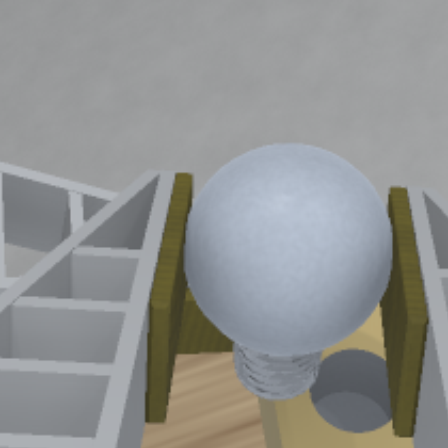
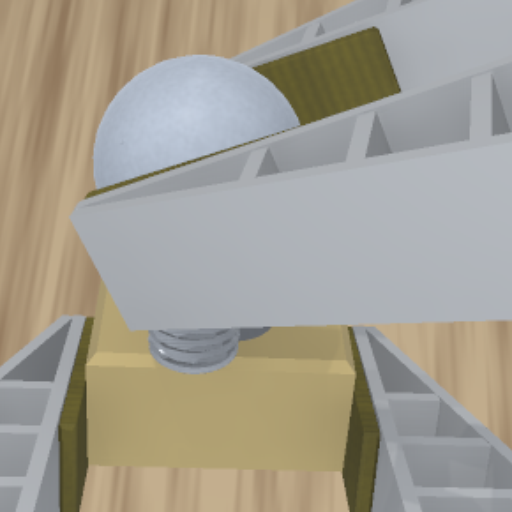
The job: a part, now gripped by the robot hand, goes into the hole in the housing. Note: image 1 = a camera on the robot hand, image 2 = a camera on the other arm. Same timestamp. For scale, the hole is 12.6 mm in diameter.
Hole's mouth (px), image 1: (355, 389)
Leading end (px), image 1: (276, 362)
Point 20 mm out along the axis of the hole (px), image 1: (371, 310)
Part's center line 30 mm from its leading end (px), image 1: (290, 233)
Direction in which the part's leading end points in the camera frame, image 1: [-0.09, 0.66, 0.74]
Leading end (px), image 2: (193, 348)
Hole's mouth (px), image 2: (229, 315)
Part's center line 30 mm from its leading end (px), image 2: (202, 139)
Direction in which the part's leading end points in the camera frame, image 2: [-0.08, 0.85, 0.52]
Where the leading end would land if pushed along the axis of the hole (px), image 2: (193, 357)
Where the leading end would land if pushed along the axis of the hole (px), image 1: (276, 367)
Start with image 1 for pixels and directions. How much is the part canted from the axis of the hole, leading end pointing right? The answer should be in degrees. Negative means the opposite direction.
0
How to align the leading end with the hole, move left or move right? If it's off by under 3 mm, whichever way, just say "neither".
Right
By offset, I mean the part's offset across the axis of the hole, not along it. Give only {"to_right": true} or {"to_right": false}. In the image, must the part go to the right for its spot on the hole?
{"to_right": true}
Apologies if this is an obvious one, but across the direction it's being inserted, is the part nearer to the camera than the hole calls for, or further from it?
further
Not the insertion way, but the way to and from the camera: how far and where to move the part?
1.5 mm closer to the camera
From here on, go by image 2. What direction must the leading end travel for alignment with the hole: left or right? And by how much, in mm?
Right, 4.6 mm
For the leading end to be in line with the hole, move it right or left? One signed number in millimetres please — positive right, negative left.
4.6
